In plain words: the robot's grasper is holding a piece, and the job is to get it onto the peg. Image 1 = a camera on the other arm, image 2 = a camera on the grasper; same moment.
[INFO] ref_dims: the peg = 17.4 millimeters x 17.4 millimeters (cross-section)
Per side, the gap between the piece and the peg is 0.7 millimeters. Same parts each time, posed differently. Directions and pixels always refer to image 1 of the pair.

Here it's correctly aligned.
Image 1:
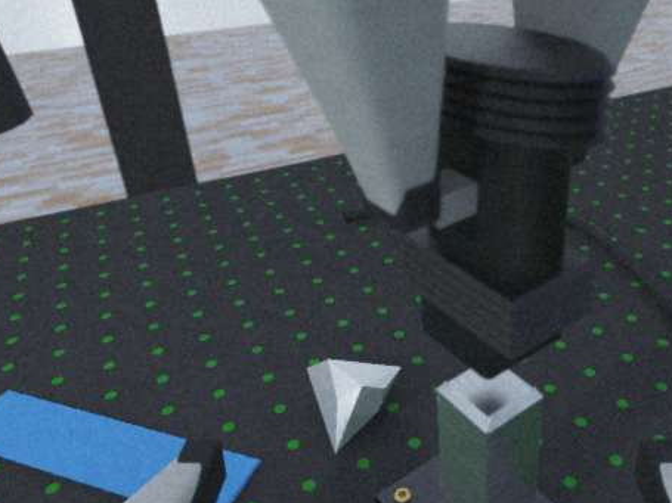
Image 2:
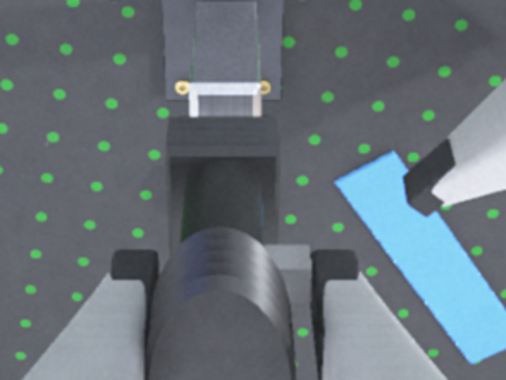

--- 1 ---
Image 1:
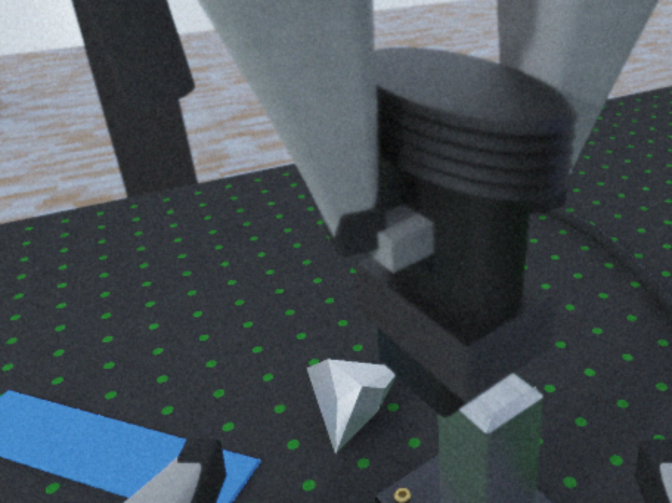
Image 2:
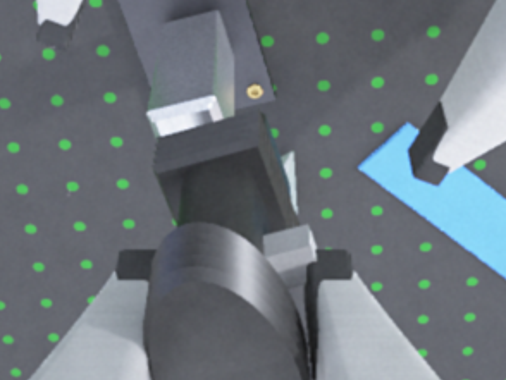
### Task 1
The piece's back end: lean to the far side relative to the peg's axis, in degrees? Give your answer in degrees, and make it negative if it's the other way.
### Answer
-2.6
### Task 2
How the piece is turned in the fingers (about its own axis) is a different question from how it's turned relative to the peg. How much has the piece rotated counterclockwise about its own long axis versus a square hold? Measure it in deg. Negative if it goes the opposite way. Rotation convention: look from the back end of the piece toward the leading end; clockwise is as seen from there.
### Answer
17.8
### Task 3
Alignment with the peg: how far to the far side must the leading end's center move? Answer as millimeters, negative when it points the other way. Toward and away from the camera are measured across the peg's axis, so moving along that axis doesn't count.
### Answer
5.7
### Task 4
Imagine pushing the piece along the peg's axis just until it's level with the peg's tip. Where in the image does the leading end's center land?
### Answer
[450, 403]
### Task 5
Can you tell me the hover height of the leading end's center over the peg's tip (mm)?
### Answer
11.5

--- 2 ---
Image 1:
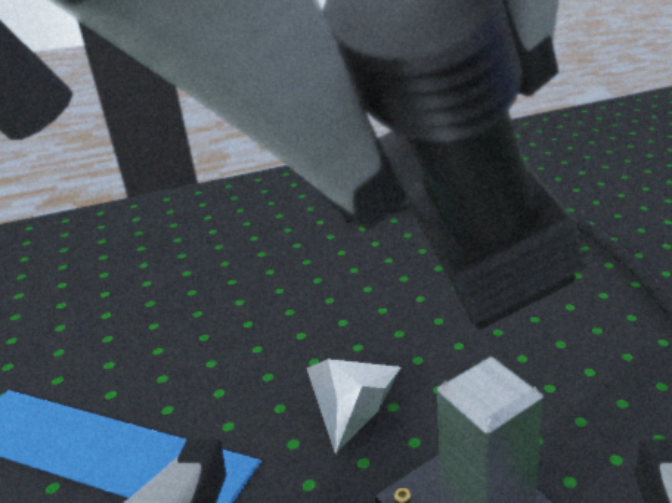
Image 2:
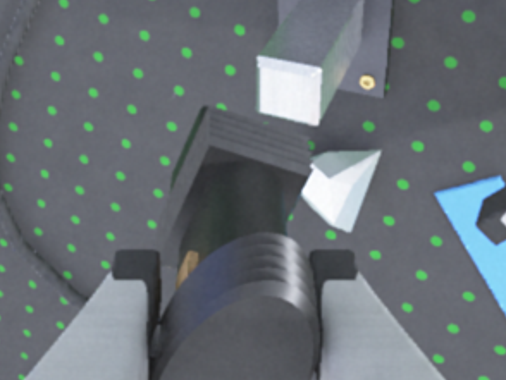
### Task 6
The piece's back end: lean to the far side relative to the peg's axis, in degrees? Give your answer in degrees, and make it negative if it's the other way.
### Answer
-15.7
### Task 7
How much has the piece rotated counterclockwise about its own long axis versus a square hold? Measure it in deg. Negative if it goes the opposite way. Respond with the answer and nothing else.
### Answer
-21.1
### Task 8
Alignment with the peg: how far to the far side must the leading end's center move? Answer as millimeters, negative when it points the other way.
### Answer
-1.6
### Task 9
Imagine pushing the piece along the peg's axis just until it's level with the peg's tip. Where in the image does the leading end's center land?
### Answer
[502, 380]
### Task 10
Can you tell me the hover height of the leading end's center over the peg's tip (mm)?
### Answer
29.6

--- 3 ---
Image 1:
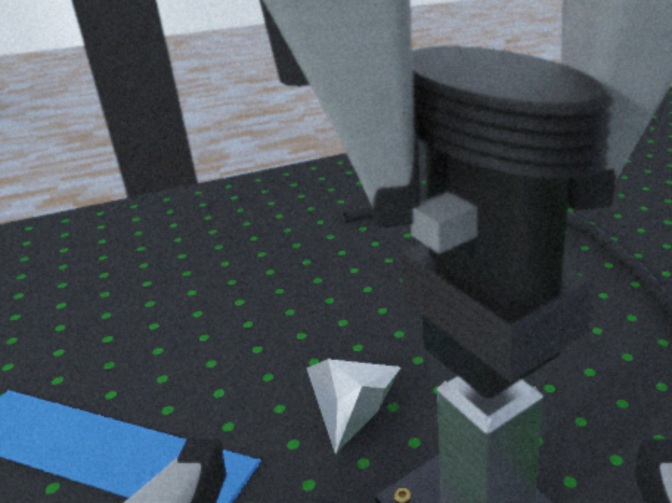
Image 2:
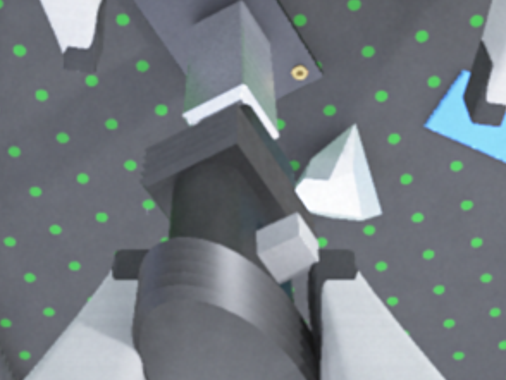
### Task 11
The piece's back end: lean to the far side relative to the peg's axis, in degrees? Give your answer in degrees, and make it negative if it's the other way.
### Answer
-0.3
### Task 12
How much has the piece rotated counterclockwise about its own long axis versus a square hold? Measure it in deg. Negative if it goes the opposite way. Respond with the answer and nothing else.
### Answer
30.1
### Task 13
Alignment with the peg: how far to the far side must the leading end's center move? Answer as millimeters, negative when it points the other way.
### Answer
0.4
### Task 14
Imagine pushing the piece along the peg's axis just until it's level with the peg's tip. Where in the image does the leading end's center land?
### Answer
[490, 386]
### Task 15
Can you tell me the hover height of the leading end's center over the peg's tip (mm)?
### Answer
10.5

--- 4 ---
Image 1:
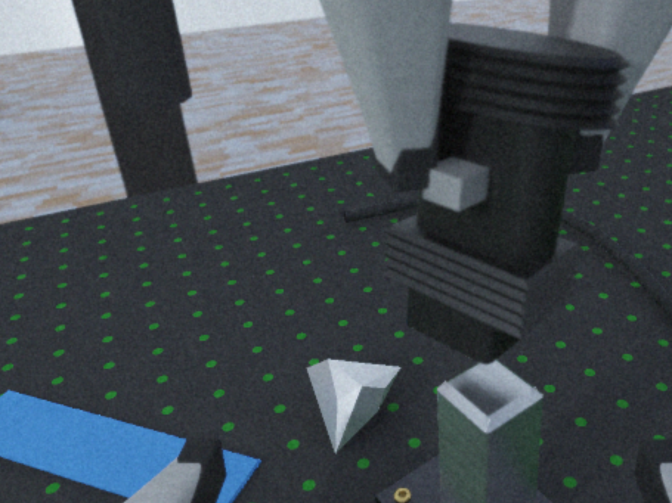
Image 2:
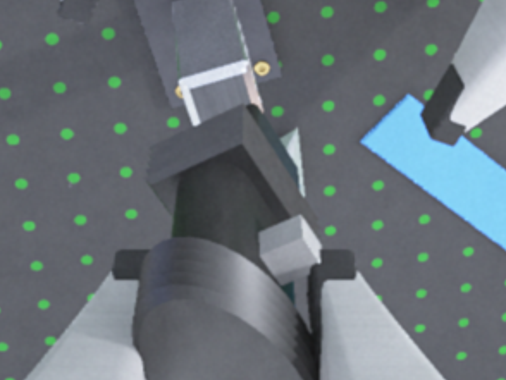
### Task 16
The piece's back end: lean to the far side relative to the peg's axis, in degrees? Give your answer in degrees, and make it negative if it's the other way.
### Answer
4.8
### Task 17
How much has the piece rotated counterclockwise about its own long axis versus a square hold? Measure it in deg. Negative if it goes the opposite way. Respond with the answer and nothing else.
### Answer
29.2
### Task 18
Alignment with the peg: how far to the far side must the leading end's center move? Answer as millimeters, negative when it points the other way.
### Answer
-3.7
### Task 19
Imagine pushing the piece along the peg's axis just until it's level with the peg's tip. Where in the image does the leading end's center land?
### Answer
[473, 373]
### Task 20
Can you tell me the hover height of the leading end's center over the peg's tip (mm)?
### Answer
14.2
